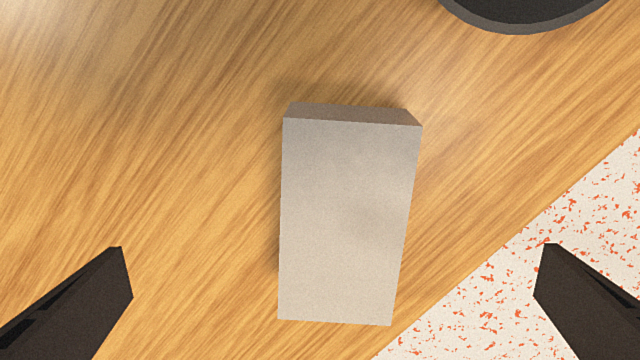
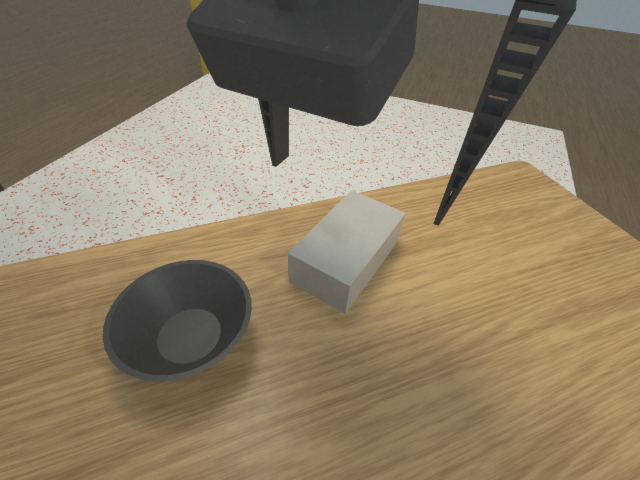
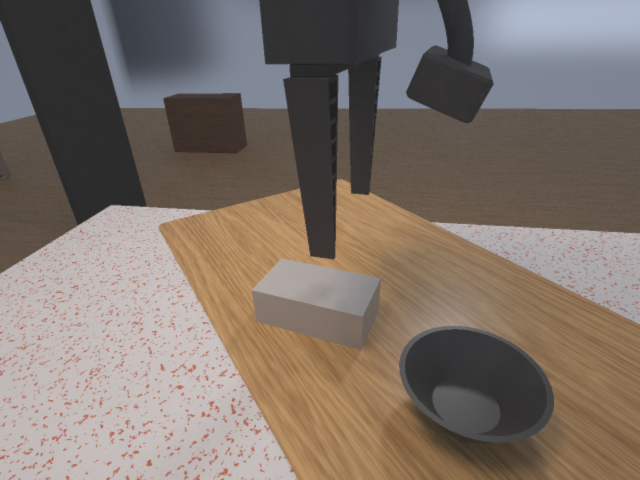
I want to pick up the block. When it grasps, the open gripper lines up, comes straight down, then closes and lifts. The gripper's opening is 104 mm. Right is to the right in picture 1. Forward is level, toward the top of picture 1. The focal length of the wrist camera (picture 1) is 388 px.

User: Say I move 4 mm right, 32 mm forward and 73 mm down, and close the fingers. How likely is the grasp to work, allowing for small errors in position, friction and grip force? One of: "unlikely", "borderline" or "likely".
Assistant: borderline
